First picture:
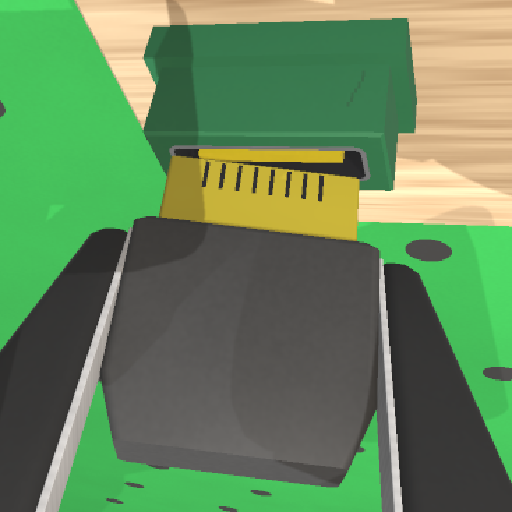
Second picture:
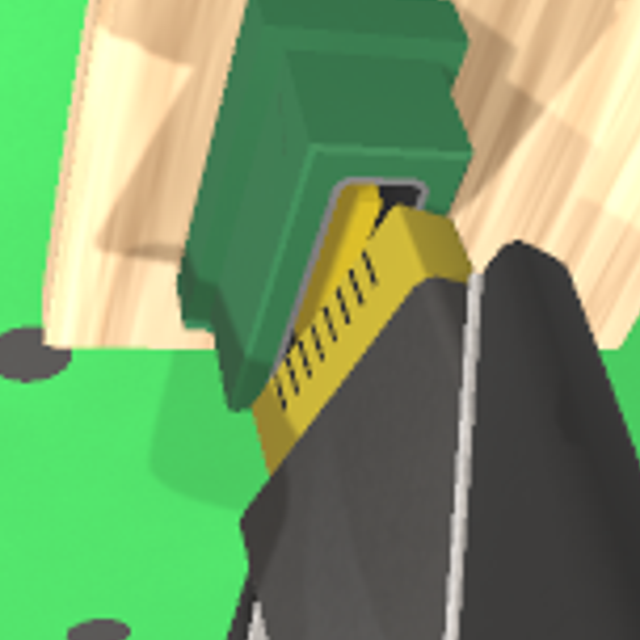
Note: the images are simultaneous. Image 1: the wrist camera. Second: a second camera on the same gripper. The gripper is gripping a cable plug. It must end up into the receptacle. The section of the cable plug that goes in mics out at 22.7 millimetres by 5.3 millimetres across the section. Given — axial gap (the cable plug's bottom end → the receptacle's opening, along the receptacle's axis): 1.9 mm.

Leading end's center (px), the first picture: [264, 176]
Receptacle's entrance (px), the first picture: [268, 163]
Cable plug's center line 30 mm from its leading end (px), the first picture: [233, 431]
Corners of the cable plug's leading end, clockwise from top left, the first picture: [171, 153], [360, 176], [353, 199], [172, 176]
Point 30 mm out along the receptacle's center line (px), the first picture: [222, 408]
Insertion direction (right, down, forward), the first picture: [0.16, -0.78, 0.61]
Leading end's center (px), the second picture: [347, 317]
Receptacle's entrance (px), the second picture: [342, 295]
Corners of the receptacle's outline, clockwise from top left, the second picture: [343, 182], [423, 185], [342, 391], [271, 391]
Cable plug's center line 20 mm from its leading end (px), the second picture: [419, 534]
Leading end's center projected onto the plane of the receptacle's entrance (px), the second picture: [341, 298]
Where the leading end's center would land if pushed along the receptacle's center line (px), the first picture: [266, 163]

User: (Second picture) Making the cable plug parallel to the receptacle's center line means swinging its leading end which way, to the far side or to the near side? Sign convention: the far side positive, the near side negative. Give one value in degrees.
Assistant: -2

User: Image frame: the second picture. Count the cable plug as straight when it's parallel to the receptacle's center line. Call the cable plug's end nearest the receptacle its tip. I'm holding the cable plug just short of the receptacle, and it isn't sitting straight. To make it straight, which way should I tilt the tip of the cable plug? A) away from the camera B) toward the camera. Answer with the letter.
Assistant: B

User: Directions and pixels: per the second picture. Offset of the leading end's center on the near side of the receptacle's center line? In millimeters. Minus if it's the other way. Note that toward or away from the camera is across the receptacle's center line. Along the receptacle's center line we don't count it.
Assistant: 0

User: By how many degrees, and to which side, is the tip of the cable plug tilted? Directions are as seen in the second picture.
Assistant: 2° to the left

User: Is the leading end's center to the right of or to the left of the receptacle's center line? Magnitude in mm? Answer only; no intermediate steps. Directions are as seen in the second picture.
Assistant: 0 mm

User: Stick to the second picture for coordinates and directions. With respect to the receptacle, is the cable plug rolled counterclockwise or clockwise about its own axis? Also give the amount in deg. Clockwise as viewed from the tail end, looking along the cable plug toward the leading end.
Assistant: Clockwise, 16°

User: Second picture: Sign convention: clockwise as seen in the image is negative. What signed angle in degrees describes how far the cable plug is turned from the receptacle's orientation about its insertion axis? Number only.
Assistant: -16
